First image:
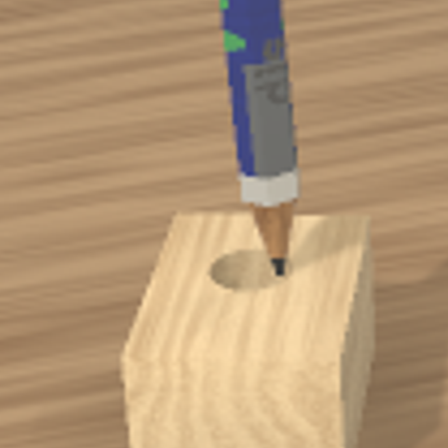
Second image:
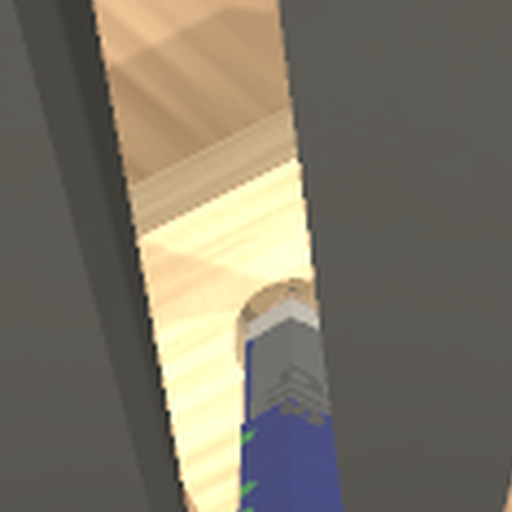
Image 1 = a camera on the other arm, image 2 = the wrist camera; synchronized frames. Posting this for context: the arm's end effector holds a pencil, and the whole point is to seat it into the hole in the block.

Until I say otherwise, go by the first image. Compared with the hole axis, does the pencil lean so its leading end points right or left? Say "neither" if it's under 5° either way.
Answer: neither
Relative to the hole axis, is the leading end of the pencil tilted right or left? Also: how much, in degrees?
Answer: Right, 2.4°
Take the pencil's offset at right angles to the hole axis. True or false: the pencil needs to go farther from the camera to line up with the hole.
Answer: True
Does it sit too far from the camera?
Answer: No.
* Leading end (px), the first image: [280, 275]
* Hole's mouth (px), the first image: [251, 269]
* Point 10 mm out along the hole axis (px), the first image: [247, 211]
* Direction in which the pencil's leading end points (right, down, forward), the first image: [0.06, 0.91, 0.41]
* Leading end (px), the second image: [292, 292]
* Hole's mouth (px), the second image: [297, 340]
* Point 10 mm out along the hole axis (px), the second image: [297, 375]
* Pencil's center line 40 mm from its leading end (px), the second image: [292, 467]
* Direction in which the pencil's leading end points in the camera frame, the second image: [-0.02, -0.39, 0.92]
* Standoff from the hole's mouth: 0.2 mm
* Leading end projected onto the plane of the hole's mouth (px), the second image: [292, 291]
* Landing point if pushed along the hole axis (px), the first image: [280, 276]
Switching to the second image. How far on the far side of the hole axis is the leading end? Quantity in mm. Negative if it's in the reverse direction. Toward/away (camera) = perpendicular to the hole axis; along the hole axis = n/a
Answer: -5.0
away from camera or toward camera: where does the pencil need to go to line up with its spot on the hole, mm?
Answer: away from camera, 5.0 mm
